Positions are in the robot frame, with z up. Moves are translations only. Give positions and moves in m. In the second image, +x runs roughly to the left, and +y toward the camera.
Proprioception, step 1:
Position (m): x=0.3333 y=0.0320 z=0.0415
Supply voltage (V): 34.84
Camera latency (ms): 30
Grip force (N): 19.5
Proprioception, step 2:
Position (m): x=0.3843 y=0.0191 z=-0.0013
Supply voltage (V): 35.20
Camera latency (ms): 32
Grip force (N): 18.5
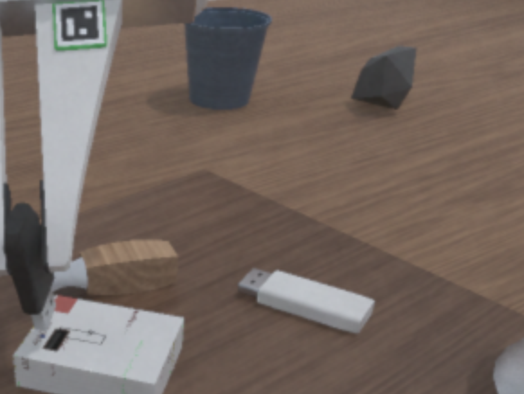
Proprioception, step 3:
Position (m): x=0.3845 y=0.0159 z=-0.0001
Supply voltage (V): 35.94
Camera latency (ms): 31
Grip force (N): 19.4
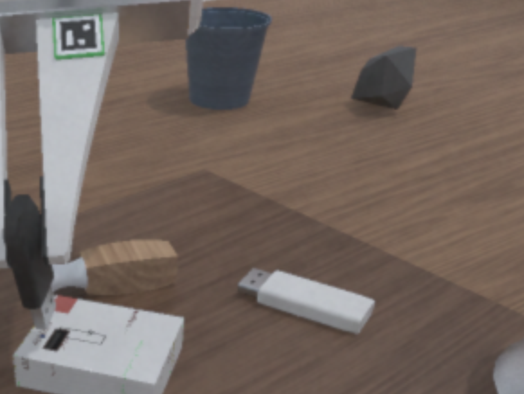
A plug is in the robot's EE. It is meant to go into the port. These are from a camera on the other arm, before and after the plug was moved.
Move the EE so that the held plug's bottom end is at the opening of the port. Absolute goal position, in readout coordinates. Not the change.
x=0.3811 y=0.0175 z=-0.0084
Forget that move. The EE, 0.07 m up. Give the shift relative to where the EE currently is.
x=0.0000 y=0.0000 z=0.0700
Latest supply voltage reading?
35.94 V
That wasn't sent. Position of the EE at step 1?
x=0.3333 y=0.0320 z=0.0415
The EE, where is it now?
x=0.3845 y=0.0159 z=-0.0001
